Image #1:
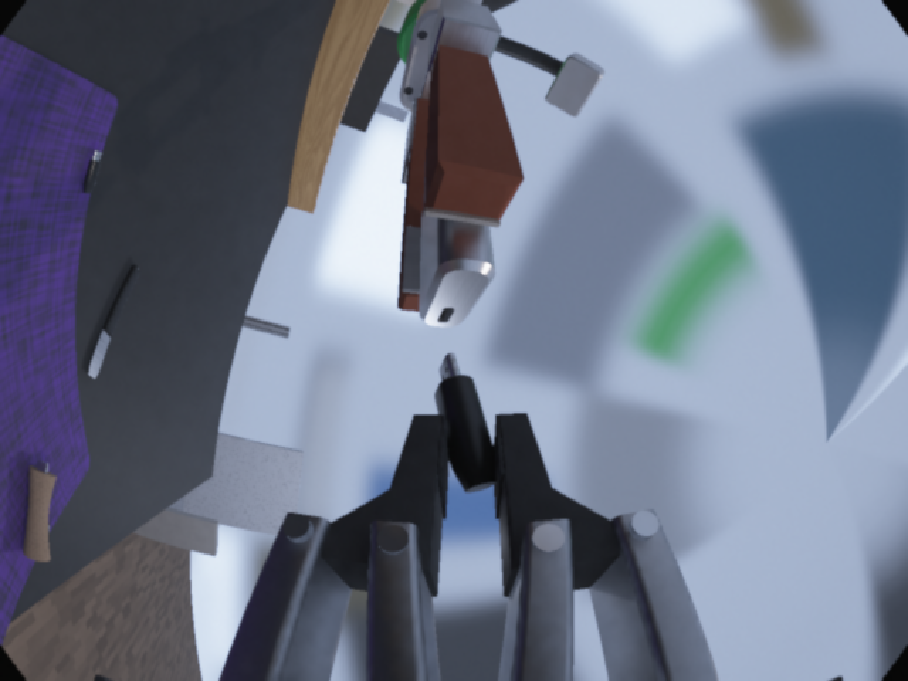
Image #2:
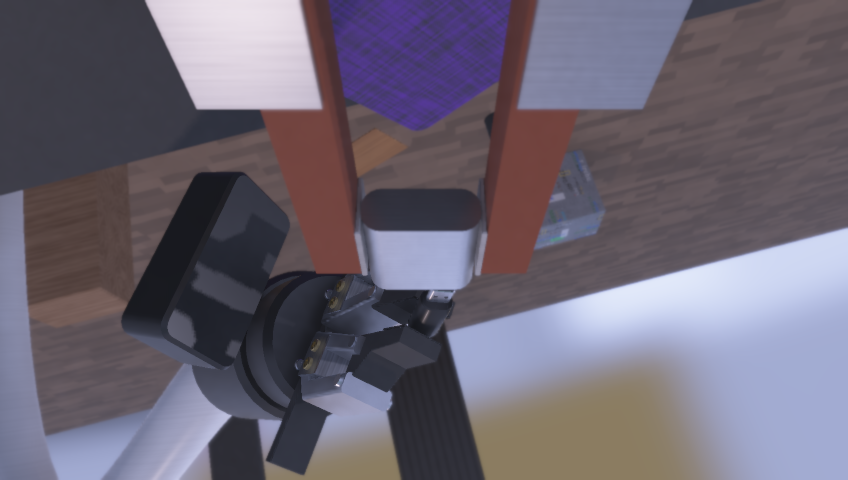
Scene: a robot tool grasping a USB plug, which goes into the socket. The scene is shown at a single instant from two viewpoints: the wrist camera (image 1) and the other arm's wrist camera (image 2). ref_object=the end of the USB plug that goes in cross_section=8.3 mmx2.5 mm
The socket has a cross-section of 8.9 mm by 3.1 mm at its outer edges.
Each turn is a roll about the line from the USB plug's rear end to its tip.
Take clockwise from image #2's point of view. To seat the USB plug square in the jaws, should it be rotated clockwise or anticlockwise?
Clockwise

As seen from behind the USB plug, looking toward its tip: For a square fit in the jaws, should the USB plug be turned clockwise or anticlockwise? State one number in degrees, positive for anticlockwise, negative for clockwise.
20
